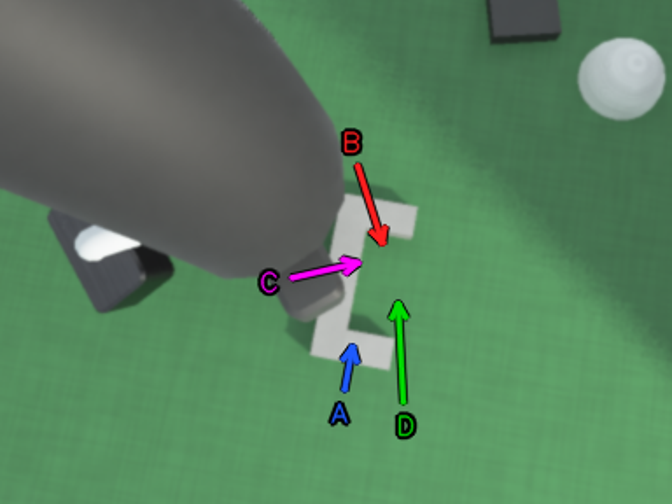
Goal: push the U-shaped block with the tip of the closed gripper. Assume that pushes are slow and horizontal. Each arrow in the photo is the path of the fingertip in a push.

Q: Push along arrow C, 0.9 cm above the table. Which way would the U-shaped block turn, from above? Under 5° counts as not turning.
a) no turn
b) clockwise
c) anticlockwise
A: b

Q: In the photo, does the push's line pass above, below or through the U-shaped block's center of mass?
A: Above it

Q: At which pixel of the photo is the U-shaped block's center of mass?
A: [355, 278]

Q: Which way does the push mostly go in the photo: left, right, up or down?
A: right

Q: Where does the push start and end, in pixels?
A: From [292, 277] to [358, 263]
